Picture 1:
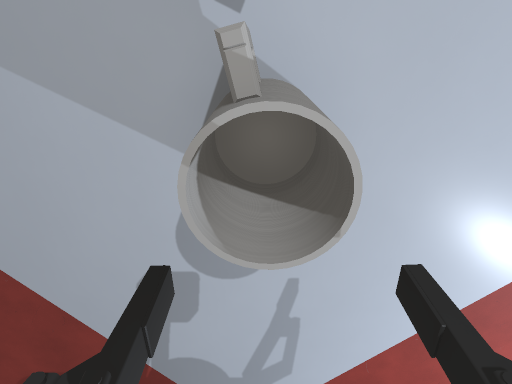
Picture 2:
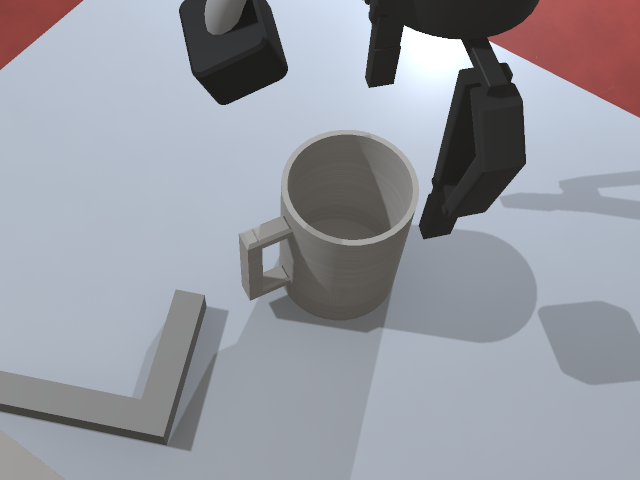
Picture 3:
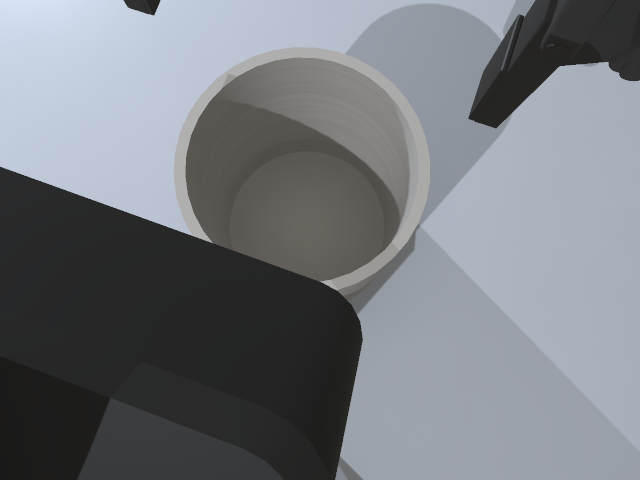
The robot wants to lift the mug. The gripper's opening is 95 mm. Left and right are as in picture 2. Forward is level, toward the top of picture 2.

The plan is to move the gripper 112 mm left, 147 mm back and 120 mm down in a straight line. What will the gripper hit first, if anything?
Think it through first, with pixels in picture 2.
Path of the gripper's tip: [405, 151] to [199, 469]
Height above the table: 113 mm to -6 mm
After 31 mm, a finger hits the mug at [340, 131].
Answer: The mug
